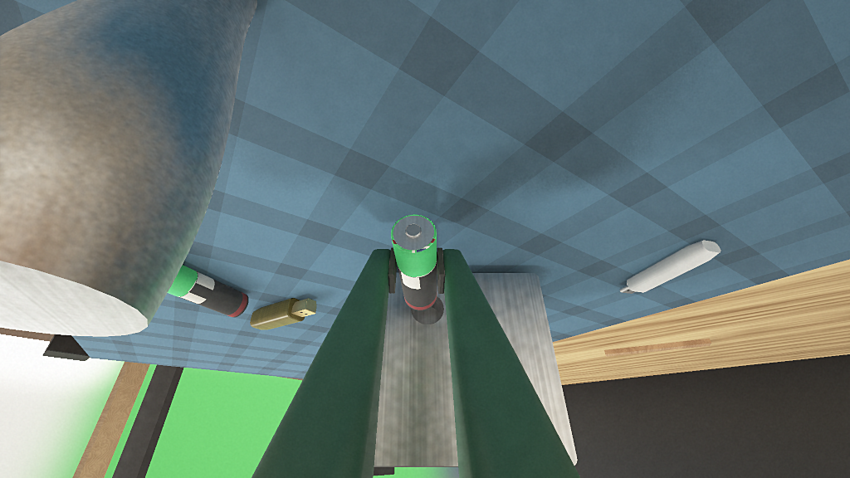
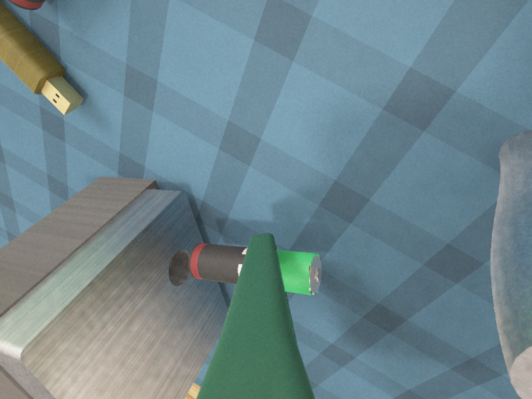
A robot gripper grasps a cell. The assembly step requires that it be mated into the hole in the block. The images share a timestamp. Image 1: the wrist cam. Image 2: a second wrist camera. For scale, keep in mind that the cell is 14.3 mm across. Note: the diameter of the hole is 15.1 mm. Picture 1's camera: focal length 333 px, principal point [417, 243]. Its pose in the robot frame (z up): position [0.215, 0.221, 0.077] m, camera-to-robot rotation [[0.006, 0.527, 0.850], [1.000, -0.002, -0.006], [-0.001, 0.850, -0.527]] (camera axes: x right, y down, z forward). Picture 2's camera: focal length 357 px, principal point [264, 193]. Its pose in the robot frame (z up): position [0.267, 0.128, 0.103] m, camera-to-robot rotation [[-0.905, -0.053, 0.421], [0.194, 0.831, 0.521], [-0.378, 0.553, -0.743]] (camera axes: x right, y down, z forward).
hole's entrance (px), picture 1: [427, 308]
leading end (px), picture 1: [420, 295]
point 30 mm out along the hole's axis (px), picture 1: [429, 279]
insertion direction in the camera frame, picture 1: [0.00, 0.53, 0.85]
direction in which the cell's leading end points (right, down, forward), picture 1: [0.05, 0.53, 0.85]
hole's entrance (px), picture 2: [180, 267]
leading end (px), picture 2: [198, 260]
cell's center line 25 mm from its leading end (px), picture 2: [252, 266]
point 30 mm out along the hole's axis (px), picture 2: [243, 279]
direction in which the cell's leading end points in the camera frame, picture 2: [-0.90, -0.01, 0.44]
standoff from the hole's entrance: 8.6 mm
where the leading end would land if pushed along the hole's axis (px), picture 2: [181, 257]
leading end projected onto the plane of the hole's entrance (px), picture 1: [420, 302]
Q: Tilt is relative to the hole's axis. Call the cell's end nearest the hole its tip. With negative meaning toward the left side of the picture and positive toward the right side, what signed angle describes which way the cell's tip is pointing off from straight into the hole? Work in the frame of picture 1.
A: +3.2°
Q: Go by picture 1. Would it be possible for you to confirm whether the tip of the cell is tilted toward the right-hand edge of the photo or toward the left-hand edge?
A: It is tilted toward the right-hand edge.
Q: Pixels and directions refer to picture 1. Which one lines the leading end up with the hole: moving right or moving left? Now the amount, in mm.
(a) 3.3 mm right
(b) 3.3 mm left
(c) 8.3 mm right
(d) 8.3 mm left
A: a
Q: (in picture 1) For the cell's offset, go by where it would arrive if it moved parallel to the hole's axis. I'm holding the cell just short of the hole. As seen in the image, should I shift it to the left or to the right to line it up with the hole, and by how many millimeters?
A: To the right, 3.3 mm
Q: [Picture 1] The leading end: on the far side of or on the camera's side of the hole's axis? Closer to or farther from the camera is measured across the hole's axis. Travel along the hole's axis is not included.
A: far side
